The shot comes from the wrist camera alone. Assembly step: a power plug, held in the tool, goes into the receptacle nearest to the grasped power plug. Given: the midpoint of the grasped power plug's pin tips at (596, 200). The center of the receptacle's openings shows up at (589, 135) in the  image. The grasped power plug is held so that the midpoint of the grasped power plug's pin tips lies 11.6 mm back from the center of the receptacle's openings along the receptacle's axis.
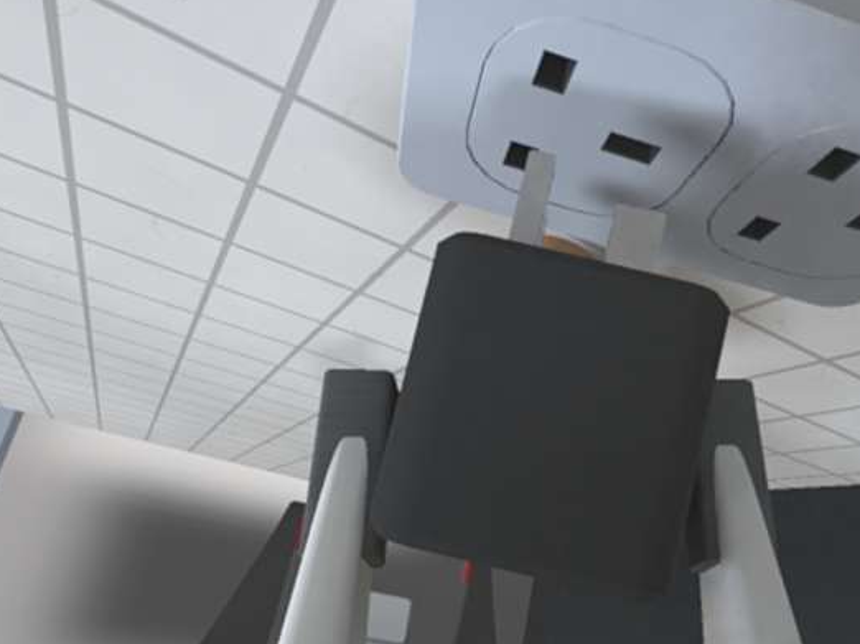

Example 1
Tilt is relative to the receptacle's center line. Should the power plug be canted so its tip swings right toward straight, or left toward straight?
Left

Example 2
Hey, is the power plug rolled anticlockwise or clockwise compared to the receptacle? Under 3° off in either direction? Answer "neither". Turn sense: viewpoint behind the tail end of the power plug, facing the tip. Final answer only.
anticlockwise

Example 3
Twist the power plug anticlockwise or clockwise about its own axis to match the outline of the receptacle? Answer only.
clockwise

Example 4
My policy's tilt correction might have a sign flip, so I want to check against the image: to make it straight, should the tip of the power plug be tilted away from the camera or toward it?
The tip should be tilted away from the camera.

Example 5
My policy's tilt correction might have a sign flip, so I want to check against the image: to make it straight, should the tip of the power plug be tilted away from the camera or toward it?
The tip should be tilted away from the camera.

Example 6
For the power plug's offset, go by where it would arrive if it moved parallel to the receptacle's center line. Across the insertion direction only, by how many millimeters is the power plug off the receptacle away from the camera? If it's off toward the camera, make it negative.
+1.0 mm

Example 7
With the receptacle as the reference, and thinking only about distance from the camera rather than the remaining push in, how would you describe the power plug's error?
Further from the camera than the target

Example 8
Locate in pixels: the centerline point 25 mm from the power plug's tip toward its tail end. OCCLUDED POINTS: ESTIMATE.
(562, 346)

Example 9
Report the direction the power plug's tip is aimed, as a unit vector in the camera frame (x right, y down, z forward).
[0.23, -0.97, 0.08]

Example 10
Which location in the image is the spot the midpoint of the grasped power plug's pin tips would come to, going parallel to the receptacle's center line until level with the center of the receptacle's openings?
(606, 142)

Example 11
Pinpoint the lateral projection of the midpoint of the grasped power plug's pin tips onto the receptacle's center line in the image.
(579, 194)
